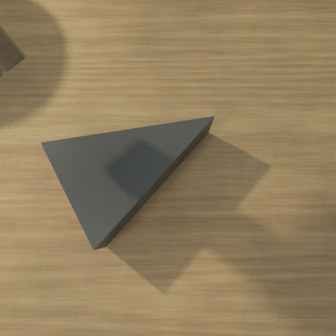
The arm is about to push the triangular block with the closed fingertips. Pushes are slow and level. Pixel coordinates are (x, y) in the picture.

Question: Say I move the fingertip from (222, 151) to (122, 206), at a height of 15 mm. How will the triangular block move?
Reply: It slides, and turns clockwise by about 5° (seen from above).
